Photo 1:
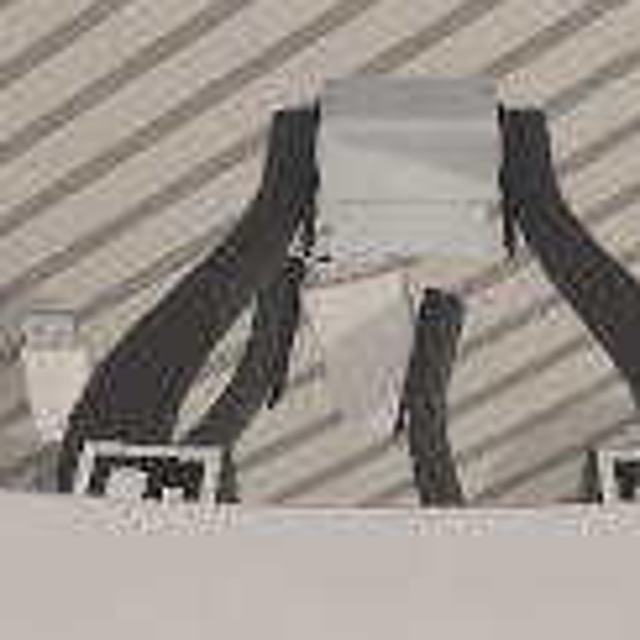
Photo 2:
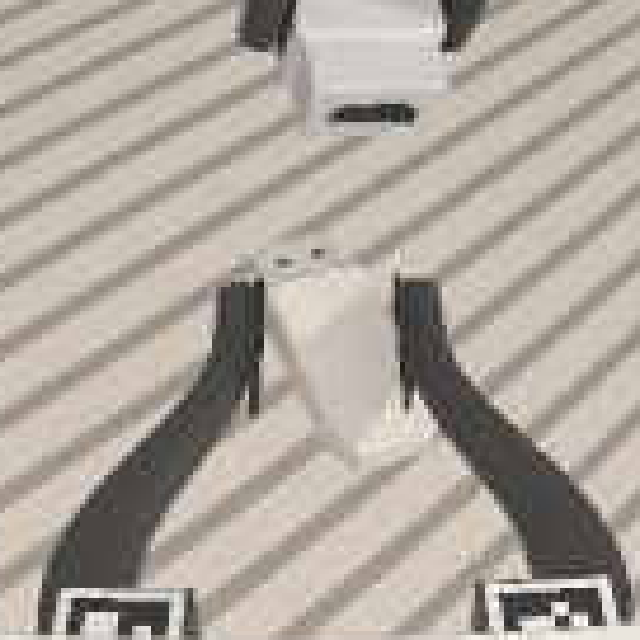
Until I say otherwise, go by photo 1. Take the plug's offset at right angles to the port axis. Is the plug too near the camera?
No
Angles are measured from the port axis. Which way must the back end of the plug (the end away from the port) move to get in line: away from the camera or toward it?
Away from the camera
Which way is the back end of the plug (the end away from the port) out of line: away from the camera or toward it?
Toward it
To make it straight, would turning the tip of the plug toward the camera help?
Yes
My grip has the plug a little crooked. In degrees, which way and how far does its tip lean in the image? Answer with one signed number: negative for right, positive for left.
14.2°
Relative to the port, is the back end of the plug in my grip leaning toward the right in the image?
Yes
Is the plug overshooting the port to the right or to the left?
left
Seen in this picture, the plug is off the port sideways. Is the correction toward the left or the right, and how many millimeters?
Toward the right, 12.1 mm
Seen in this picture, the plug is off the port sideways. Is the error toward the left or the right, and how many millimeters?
Toward the left, 12.1 mm
